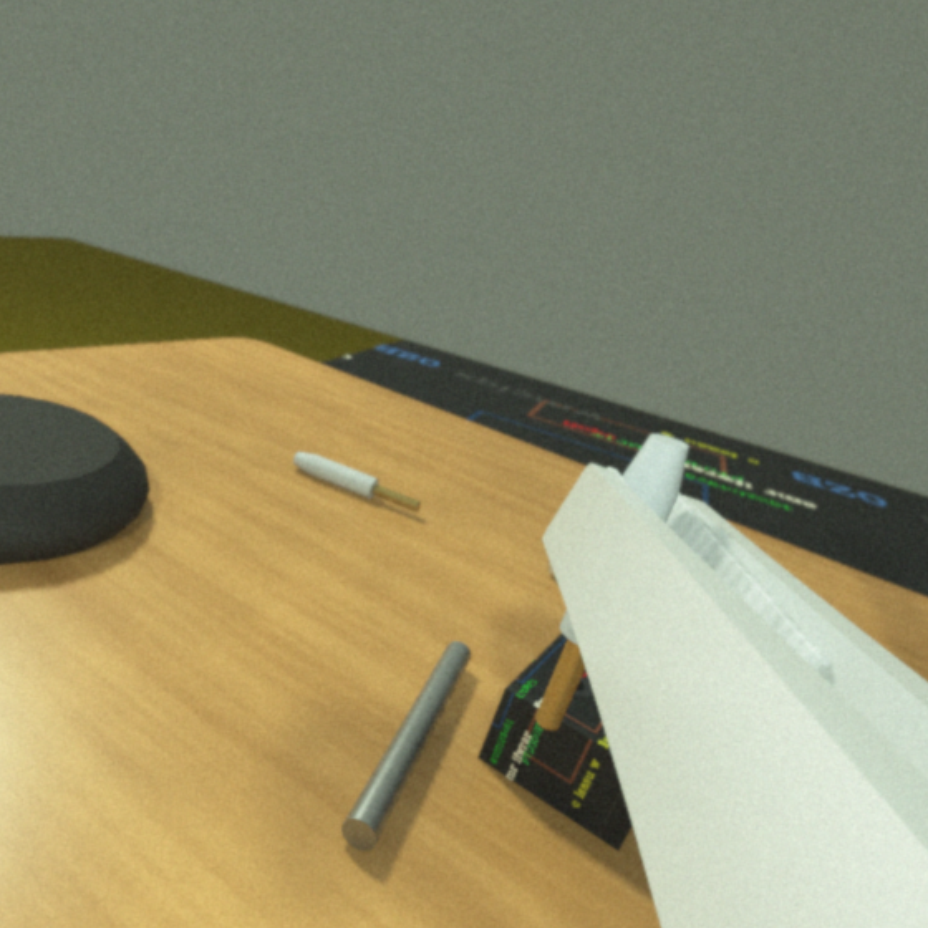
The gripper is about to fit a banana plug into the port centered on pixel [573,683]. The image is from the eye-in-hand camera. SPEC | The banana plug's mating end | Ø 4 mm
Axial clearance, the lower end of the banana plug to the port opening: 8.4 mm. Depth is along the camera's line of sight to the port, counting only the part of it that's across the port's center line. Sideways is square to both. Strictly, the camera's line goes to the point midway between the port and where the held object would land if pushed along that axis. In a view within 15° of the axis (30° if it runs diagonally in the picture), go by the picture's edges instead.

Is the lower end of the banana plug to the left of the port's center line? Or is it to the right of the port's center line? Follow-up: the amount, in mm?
Left, 1.5 mm
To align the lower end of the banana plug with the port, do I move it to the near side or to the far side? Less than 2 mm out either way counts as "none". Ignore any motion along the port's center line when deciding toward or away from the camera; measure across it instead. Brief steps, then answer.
Bottom at [546, 724], port at [573, 683]
Gap along the axis ≈ 8.4 mm
Pushed straight in, it lands at [529, 761]
Its miss has a component of 89.4 px to the near side
Scale that way ≈ 2.98 px/mm
Offset = 89.4 / 2.98 = 30.0 mm
So: Far side
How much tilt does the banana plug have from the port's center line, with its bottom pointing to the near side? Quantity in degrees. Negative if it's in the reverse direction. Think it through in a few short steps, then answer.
Bottom at [546, 724]
50 mm back along its center line: [667, 445]
If it were straight, that would be at [667, 445]
The difference has a component of 0.0 px to the far side
At about 1.61 px/mm, that's 0.0 / 1.61 = 0.0 mm
Its upper end leans asin(0.0 / 50) = 0° that way
So: 0
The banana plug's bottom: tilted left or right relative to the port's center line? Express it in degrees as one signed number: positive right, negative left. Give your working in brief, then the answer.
Bottom at [546, 724]
50 mm back along its center line: [667, 445]
If it were straight, that would be at [667, 445]
The difference has a component of 0.0 px left
At about 7.97 px/mm, that's 0.0 / 7.97 = 0.0 mm
Its upper end leans asin(0.0 / 50) = 0° that way
So: 0
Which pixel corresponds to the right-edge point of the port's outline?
[584, 688]
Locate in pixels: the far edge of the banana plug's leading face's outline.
[547, 719]
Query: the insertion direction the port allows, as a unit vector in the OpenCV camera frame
[-0.20, 0.89, 0.41]
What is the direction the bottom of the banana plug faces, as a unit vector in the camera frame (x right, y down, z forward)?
[-0.20, 0.89, 0.41]
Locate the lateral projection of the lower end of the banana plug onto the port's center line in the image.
[588, 649]
